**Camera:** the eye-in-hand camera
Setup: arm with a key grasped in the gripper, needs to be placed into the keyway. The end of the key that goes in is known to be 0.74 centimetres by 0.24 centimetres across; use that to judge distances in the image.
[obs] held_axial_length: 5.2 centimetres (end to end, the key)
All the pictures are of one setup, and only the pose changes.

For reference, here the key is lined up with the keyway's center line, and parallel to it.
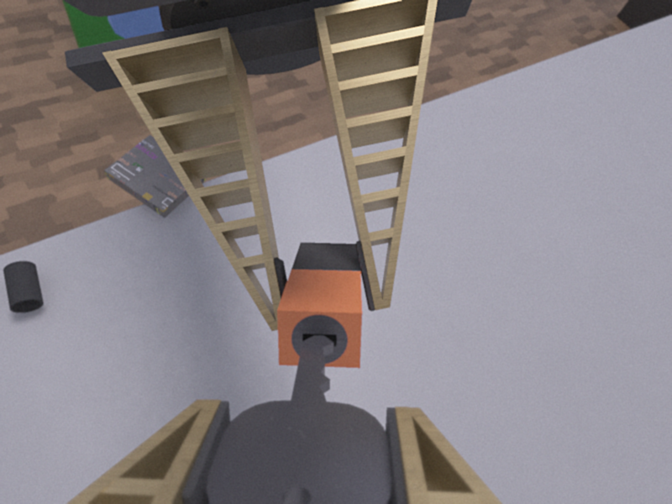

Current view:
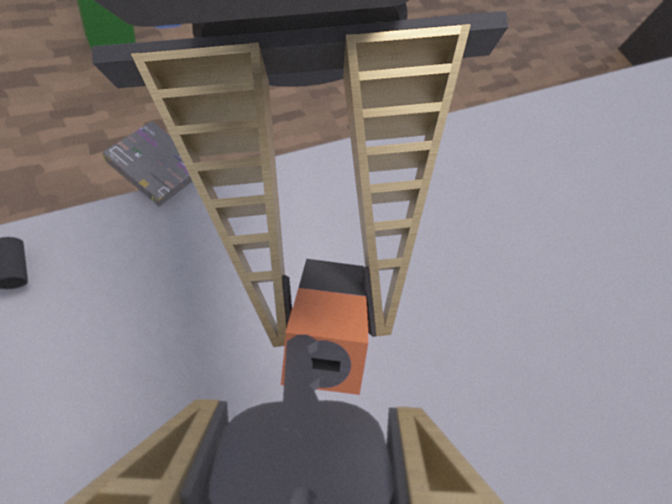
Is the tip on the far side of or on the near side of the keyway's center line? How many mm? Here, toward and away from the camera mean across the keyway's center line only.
Near side, 6.3 mm

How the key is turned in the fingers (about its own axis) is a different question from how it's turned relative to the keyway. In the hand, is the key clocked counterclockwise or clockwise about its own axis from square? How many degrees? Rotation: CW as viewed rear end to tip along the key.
0°

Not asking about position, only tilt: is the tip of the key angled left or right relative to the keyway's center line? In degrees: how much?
Left, 6°
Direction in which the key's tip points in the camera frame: [-0.06, -0.35, 0.94]

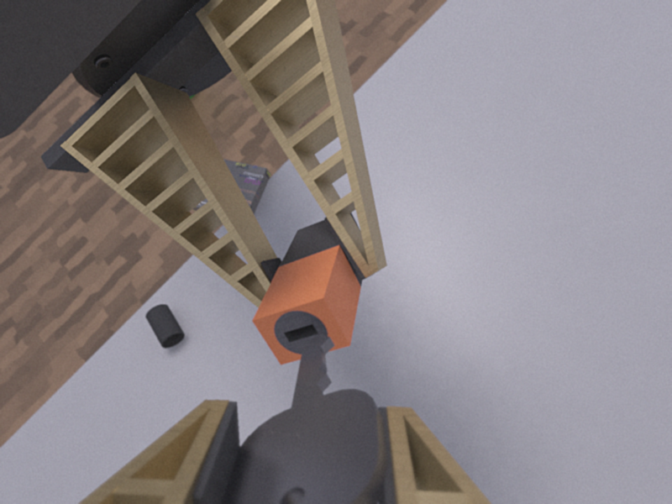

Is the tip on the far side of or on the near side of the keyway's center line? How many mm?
Near side, 1.7 mm

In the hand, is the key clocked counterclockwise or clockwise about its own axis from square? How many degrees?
Counterclockwise, 27°

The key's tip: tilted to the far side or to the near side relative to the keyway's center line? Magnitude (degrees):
Far side, 11°

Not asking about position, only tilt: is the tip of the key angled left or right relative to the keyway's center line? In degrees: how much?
Left, 4°
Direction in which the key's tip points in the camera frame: [0.04, -0.33, 0.94]

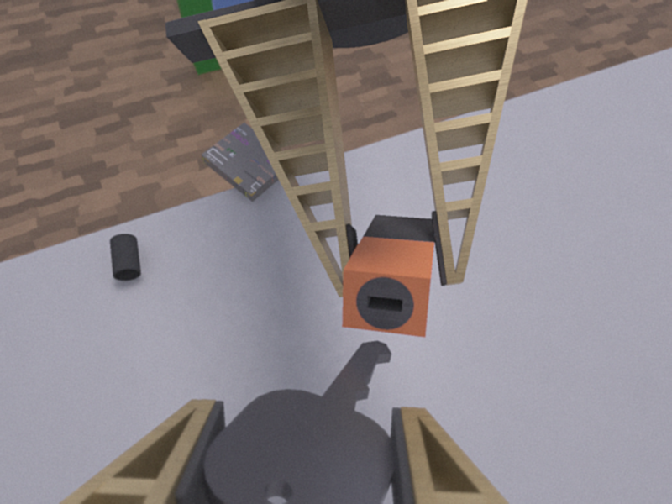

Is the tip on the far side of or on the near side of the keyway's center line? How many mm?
Far side, 9.2 mm

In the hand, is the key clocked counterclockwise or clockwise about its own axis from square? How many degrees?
Clockwise, 8°

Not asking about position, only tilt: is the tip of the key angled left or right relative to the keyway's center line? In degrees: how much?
Right, 11°
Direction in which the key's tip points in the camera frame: [0.41, -0.30, 0.86]

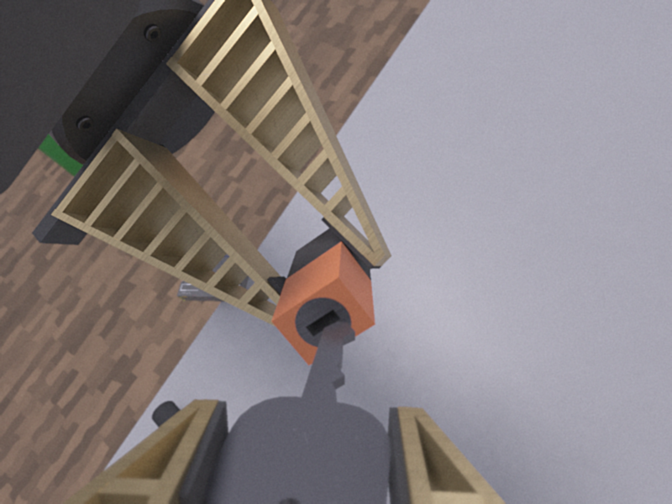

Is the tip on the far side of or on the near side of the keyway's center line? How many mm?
Near side, 0.7 mm

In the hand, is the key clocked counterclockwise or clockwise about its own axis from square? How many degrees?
Counterclockwise, 1°

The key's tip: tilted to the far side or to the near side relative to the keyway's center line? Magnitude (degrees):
Near side, 9°

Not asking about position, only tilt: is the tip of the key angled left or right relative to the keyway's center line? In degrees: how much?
Right, 7°
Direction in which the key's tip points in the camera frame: [0.18, -0.46, 0.87]

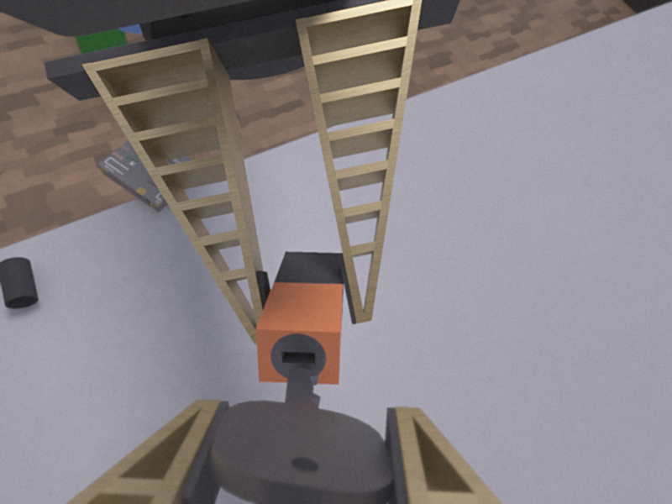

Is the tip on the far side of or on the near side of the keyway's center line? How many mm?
Far side, 3.5 mm

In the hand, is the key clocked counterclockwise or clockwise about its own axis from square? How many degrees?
Clockwise, 10°

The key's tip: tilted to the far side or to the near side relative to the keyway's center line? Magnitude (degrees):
Far side, 19°

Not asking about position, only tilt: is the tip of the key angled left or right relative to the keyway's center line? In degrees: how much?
Left, 2°
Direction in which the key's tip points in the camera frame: [-0.06, -0.05, 1.00]

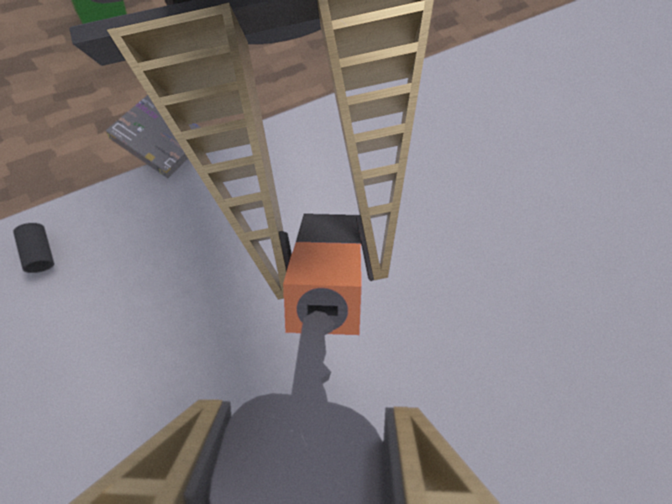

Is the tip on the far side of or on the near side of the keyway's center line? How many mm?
Near side, 5.8 mm

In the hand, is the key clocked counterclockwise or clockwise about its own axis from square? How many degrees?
Clockwise, 13°

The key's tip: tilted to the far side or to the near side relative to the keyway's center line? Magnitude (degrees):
Near side, 7°
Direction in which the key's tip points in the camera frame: [0.04, -0.54, 0.84]

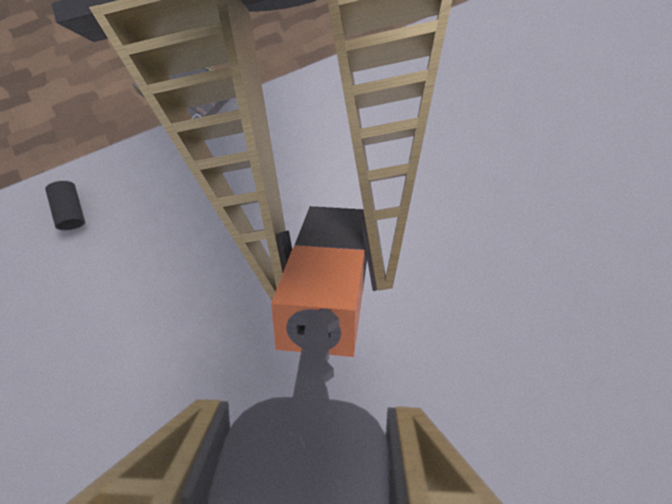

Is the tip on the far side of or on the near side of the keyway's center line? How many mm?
Near side, 7.5 mm

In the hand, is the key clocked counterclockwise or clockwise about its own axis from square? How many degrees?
0°

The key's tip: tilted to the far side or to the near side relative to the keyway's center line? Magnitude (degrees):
Near side, 2°

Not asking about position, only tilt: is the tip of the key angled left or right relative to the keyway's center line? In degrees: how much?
Left, 4°
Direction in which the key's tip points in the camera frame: [0.08, -0.57, 0.82]
